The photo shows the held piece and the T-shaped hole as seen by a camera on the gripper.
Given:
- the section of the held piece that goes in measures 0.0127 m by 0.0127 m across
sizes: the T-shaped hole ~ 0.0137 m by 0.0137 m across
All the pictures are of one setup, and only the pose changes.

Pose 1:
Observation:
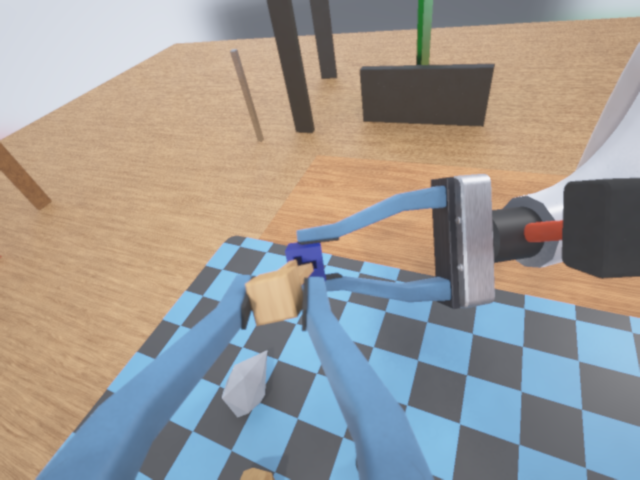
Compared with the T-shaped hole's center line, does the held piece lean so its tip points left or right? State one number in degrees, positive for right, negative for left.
9.5

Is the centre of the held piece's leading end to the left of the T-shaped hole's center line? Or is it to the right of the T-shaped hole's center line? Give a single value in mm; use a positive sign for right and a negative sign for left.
-2

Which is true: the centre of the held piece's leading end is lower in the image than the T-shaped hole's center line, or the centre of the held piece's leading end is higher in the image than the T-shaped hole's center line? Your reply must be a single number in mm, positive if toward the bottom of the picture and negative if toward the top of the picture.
-1
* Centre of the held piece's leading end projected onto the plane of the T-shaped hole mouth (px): (302, 265)

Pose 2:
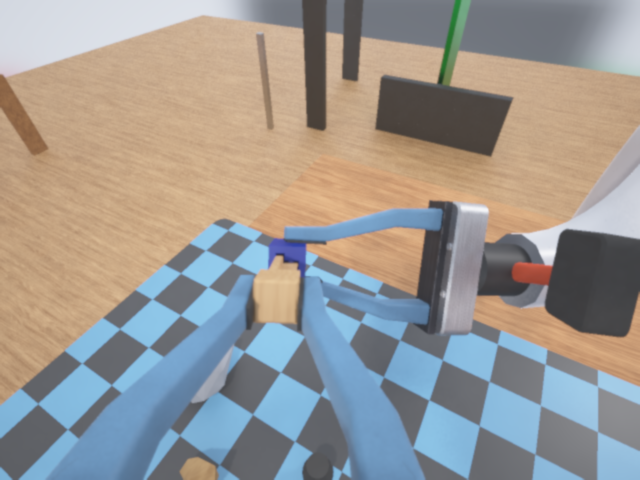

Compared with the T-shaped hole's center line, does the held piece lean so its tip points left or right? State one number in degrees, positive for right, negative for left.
0.0

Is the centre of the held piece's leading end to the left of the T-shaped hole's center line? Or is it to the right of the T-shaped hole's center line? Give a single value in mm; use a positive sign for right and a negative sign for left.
0

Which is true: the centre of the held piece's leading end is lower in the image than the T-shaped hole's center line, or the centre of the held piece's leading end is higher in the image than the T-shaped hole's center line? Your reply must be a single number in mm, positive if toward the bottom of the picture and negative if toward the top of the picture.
0
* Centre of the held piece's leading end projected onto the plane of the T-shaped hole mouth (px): (287, 265)

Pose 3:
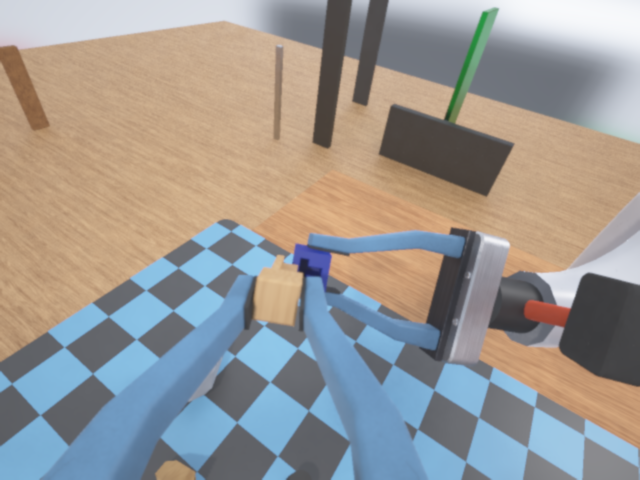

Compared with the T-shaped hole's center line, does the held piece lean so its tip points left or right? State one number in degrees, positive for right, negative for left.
1.1

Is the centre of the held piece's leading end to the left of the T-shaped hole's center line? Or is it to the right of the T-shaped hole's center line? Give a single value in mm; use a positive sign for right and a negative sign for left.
-14

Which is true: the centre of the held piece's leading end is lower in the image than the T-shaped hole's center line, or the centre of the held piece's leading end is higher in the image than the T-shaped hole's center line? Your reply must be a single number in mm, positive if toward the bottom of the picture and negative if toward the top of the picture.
-3
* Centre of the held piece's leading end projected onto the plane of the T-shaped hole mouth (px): (286, 266)

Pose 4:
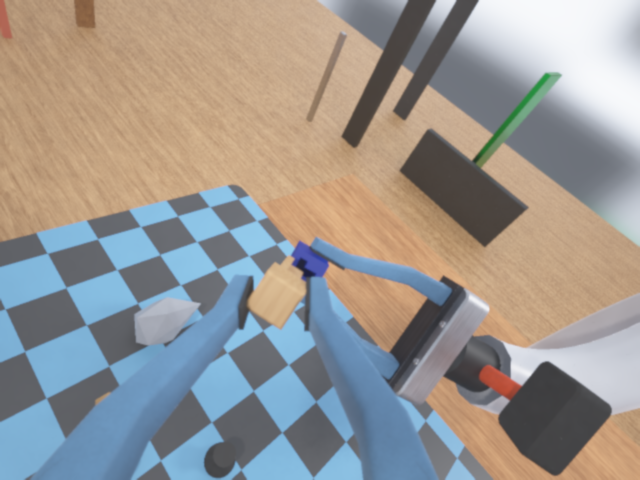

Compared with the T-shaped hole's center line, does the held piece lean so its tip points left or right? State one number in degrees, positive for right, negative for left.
3.2

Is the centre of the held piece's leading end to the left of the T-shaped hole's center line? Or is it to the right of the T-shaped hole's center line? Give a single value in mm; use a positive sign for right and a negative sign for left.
-7

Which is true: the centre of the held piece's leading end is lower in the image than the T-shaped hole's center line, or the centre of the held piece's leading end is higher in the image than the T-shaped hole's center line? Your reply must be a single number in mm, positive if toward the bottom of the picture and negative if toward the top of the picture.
-5
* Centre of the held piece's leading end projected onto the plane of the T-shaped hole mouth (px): (292, 265)

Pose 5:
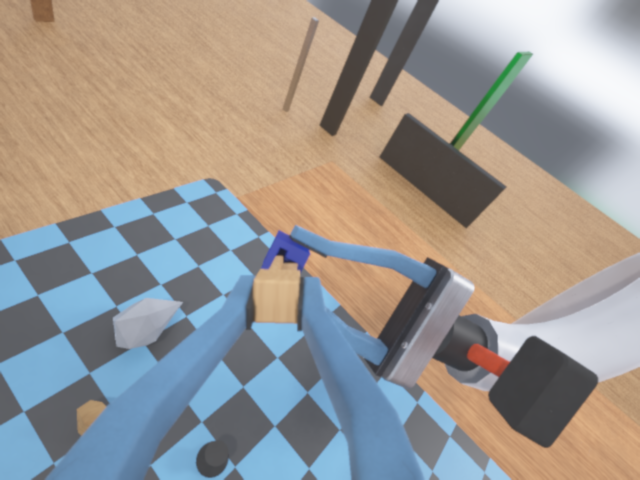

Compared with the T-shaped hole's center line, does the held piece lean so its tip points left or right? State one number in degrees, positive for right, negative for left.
3.0

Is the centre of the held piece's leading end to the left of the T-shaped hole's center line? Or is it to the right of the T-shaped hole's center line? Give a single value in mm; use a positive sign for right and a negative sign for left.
1

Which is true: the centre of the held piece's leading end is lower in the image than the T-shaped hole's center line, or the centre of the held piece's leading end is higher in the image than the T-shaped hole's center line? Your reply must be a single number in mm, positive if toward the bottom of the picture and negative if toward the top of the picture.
1
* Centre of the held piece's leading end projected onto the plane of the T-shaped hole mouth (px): (286, 264)

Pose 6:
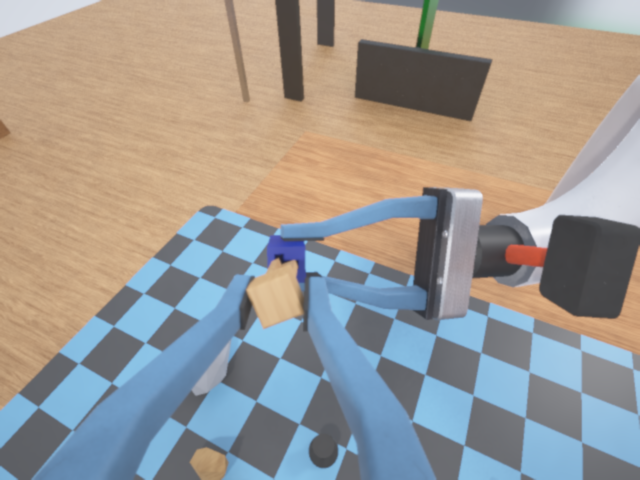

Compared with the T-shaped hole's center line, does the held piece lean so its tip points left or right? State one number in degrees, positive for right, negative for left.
3.3

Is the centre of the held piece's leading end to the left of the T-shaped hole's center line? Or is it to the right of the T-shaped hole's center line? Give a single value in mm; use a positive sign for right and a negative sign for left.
0

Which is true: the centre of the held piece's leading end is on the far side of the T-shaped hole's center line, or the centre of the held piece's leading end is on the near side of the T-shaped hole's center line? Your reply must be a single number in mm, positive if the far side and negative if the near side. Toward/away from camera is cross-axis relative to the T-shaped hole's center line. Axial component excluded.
0
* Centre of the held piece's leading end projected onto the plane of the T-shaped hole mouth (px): (286, 265)

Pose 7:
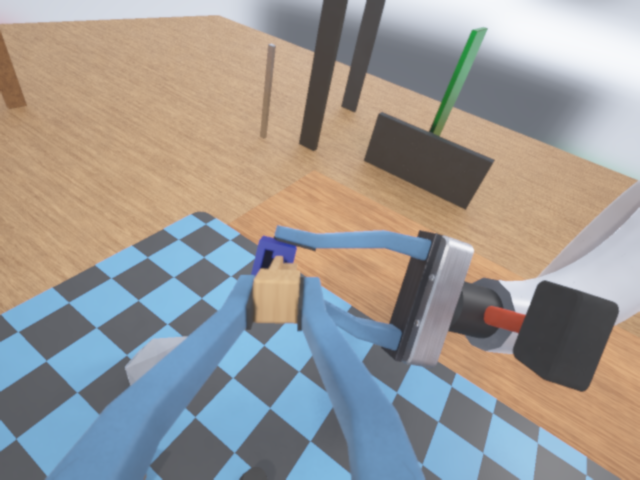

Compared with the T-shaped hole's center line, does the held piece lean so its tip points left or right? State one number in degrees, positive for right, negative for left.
3.8

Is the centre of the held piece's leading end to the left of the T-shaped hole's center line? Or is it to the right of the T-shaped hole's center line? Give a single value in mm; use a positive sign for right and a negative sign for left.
8

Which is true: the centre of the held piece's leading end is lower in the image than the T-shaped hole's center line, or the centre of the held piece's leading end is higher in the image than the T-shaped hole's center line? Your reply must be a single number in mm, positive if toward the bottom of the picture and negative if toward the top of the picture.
2
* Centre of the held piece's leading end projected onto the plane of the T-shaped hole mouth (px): (286, 266)
